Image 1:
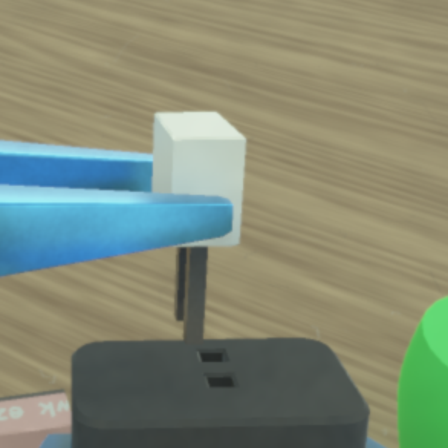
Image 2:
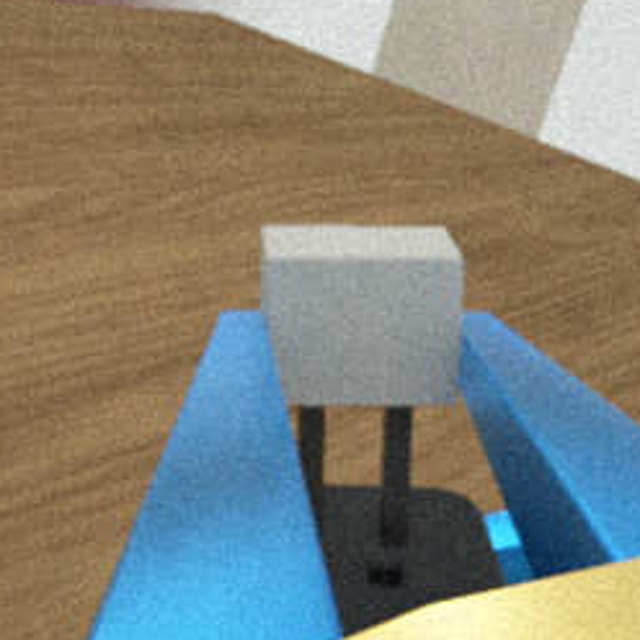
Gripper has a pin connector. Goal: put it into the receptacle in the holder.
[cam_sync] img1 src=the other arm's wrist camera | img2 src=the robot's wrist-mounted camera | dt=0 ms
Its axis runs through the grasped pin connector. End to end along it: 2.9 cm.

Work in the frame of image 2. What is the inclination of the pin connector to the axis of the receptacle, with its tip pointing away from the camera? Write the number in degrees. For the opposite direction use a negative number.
-1

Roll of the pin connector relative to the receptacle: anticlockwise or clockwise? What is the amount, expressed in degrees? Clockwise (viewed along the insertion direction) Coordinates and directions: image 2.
anticlockwise, 3°

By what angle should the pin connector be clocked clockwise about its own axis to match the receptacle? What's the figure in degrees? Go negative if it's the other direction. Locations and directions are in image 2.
3

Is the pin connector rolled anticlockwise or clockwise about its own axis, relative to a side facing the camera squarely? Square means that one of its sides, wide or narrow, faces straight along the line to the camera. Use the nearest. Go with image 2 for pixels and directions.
anticlockwise

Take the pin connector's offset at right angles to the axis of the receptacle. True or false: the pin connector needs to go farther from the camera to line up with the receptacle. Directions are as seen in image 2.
True

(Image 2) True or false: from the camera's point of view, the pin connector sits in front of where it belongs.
True
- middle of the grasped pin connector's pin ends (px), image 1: (187, 329)
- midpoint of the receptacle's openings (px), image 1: (216, 367)
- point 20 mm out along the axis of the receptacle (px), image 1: (222, 235)
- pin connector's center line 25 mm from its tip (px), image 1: (195, 156)
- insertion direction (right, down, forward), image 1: [0.01, 0.93, 0.36]
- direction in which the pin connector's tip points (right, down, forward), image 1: [0.00, 0.93, 0.35]
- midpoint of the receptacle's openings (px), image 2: (345, 572)
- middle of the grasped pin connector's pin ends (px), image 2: (350, 538)
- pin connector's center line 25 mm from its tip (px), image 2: (358, 286)
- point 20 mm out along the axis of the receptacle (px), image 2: (351, 382)
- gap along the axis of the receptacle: 6 mm
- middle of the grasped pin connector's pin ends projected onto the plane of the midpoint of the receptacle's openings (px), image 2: (348, 597)
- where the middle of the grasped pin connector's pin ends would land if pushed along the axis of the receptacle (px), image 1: (186, 367)

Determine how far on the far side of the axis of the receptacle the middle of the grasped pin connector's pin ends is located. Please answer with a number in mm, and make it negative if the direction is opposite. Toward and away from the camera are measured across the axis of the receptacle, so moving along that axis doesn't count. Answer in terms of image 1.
-1

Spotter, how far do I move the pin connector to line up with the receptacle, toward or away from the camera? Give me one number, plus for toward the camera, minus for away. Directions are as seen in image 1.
-1 mm
